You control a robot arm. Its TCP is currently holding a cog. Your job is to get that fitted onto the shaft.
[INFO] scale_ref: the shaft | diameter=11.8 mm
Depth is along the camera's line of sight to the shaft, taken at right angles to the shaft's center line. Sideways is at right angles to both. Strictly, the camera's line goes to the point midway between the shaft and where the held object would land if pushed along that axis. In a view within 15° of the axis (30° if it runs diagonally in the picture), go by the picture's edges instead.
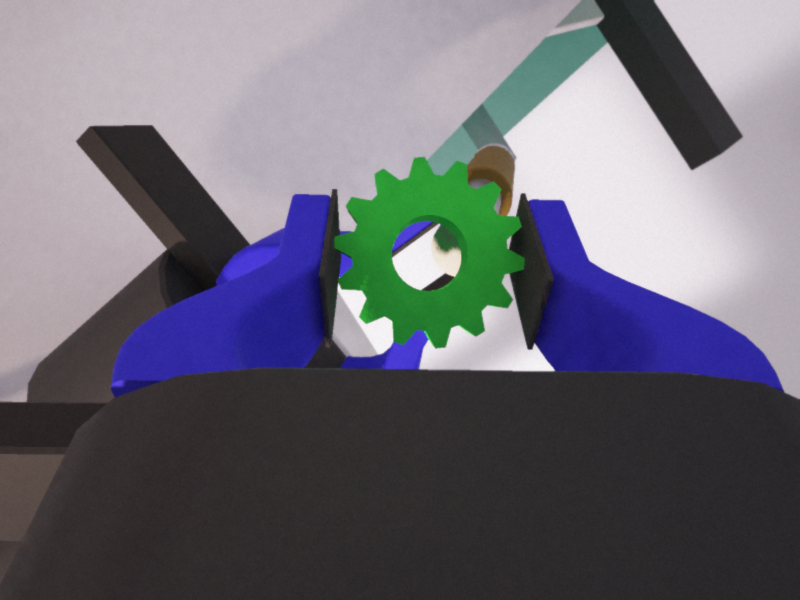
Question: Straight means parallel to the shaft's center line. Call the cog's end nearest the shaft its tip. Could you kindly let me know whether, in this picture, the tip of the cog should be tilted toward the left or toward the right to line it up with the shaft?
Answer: The tip should be tilted toward the right.
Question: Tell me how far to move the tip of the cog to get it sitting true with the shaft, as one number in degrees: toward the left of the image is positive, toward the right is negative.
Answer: -4°
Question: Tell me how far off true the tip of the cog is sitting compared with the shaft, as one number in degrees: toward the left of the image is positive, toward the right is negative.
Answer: 4°
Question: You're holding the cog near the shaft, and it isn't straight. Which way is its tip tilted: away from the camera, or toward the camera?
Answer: away
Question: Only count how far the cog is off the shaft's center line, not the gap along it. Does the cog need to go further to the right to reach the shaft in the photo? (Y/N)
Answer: Y
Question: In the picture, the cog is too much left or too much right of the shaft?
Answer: Too much left
